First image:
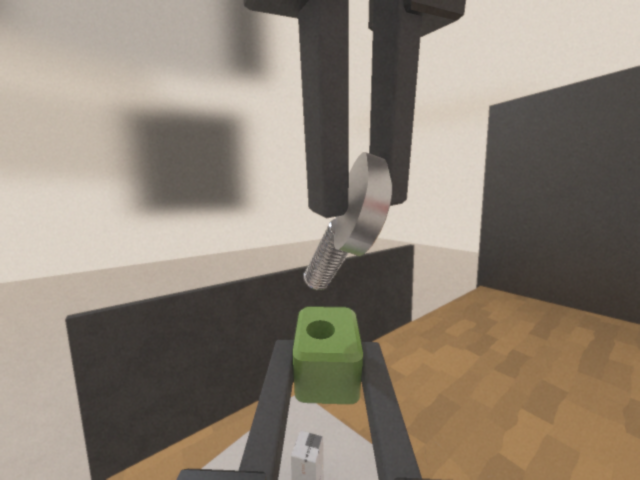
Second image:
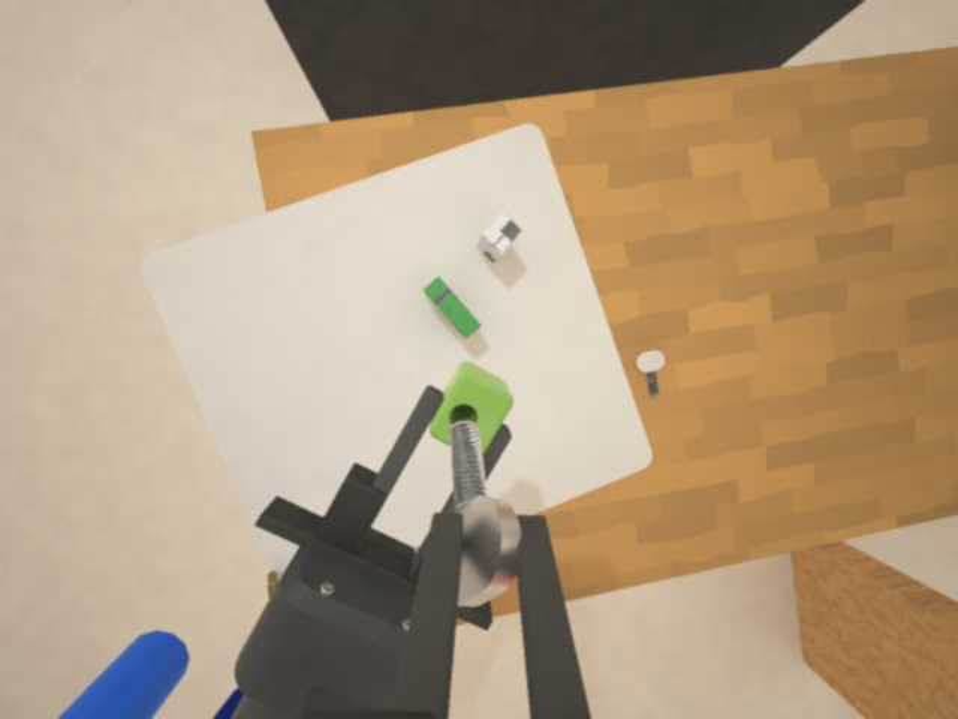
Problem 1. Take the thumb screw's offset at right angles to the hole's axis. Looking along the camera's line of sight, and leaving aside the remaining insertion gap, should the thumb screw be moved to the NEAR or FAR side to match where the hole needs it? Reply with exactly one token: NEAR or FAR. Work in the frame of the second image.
FAR
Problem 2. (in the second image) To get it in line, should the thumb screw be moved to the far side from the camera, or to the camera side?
To the far side from the camera, 3.6 mm.
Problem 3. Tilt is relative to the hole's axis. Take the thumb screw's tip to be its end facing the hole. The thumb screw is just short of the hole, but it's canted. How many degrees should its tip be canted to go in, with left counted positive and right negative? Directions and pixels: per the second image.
-4.8°
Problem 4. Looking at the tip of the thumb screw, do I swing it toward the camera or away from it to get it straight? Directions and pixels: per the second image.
Away
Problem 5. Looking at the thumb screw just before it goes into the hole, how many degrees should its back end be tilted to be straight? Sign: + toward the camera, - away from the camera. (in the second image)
+32.1°
